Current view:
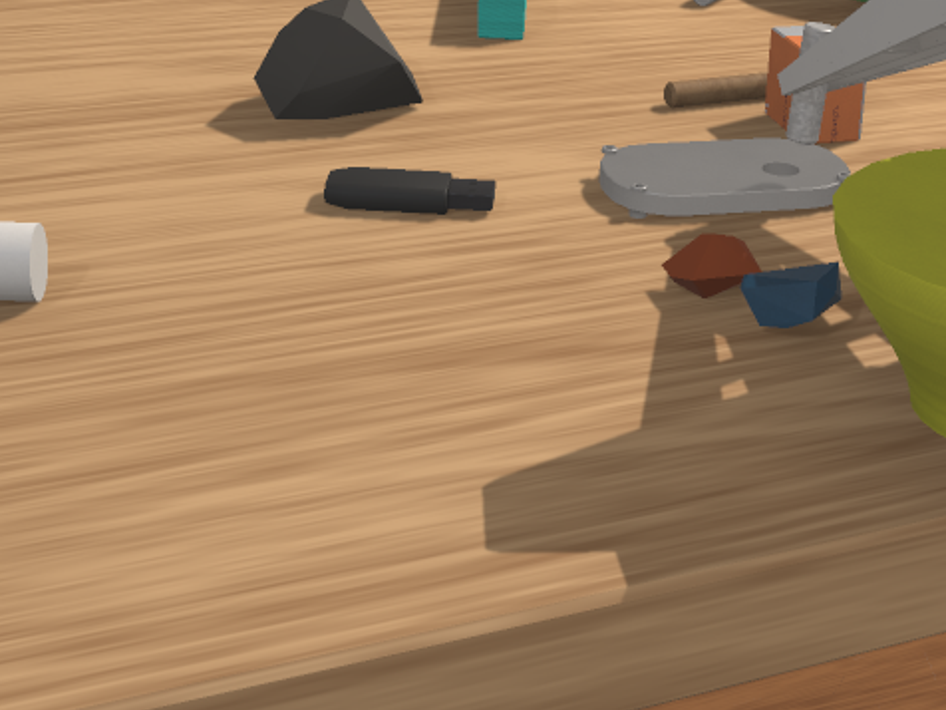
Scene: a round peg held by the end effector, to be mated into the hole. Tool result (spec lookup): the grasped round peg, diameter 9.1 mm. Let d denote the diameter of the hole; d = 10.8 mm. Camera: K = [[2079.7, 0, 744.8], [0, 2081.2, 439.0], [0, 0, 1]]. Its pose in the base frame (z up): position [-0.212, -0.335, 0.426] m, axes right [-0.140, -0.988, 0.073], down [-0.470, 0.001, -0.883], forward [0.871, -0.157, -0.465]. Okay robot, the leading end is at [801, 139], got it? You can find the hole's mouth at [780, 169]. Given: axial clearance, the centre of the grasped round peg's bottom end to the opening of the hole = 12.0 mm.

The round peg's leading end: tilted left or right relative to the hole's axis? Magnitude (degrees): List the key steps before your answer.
Leading end at [801, 139]
30 mm back along its center line: [819, 32]
If it were straight, that would be at [811, 34]
The difference has a component of 8.6 px right
At about 3.68 px/mm, that's 8.6 / 3.68 = 2.3 mm
Its top leans asin(2.3 / 30) = 4° that way, so its leading end points left
Answer: 4° left
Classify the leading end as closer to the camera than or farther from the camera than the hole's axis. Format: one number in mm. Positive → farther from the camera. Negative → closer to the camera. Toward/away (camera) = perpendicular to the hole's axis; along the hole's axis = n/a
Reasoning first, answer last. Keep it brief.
Leading end at [801, 139], hole at [780, 169]
Gap along the axis ≈ 12.0 mm
Pushed straight in, it lands at [798, 180]
Its miss has a component of 9.3 px closer to the camera
Scale that way ≈ 1.24 px/mm
Offset = 9.3 / 1.24 = 7.5 mm
Answer: -7.5
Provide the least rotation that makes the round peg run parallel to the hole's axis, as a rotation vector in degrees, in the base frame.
[-5, -4, 0]
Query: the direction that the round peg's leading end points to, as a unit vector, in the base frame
[-0.07, 0.09, -0.99]
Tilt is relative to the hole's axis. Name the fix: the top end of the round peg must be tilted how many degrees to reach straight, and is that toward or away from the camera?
5 degrees toward the camera
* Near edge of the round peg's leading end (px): [801, 143]
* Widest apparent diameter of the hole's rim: 38 px
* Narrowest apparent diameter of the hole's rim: 13 px
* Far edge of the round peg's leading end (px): [801, 135]
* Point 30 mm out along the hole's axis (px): [789, 66]
